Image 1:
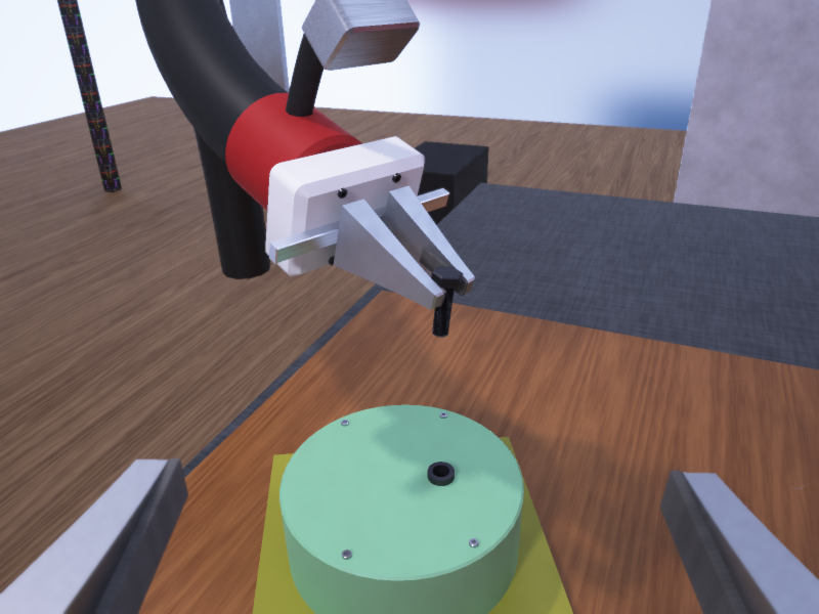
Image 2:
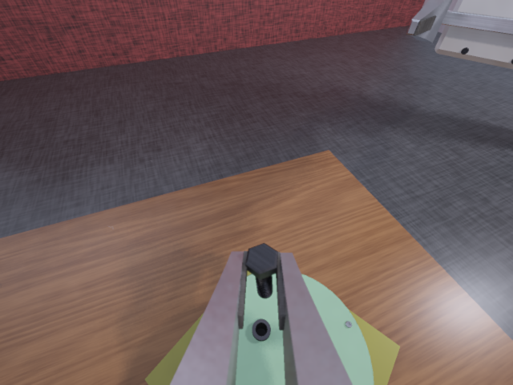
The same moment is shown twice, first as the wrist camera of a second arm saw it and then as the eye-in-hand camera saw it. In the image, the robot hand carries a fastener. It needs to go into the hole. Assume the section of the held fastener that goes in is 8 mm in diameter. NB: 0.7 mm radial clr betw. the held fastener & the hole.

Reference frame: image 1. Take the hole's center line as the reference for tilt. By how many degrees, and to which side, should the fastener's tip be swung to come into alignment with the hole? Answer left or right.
6 degrees, right
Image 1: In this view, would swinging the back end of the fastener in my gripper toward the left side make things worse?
No
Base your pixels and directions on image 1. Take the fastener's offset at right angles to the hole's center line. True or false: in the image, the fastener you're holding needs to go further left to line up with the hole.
False
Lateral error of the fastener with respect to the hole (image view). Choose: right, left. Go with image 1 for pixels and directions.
Left
